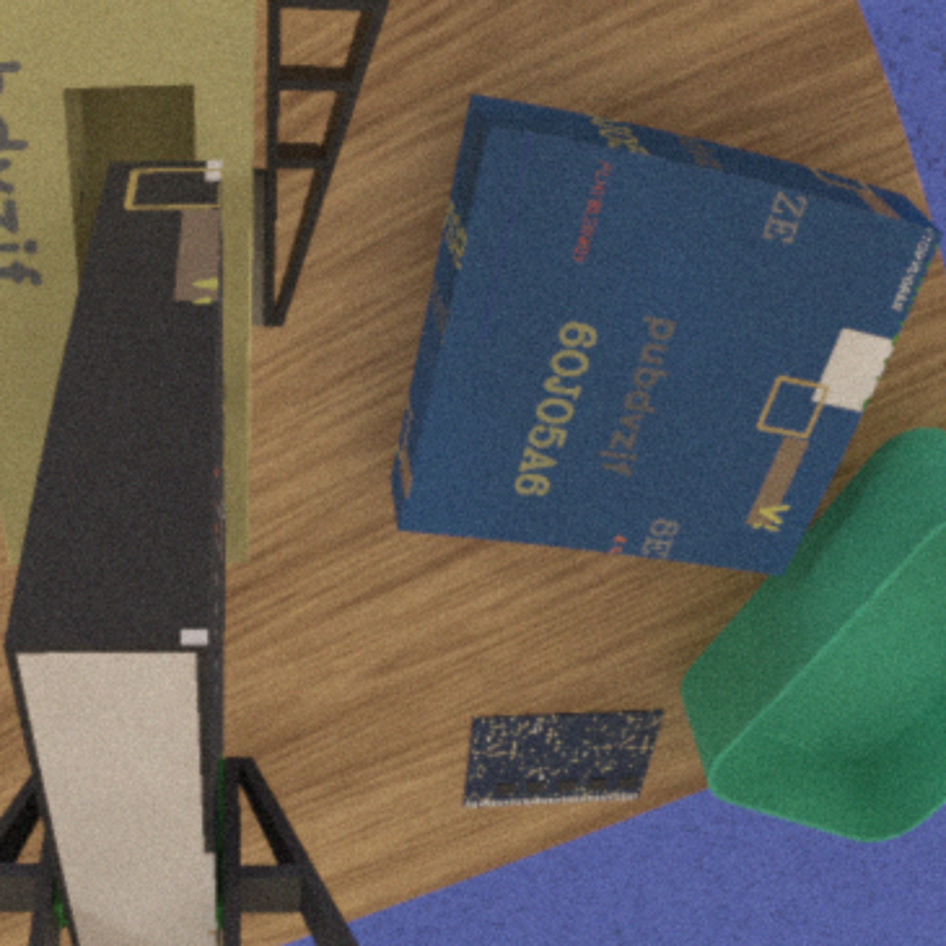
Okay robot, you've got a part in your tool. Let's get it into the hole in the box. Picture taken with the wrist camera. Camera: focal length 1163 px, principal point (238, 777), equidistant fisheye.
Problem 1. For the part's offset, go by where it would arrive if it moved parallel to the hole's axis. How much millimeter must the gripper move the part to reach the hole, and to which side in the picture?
7 mm to the left

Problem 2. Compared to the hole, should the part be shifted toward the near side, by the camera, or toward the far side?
Toward the near side, 9 mm.
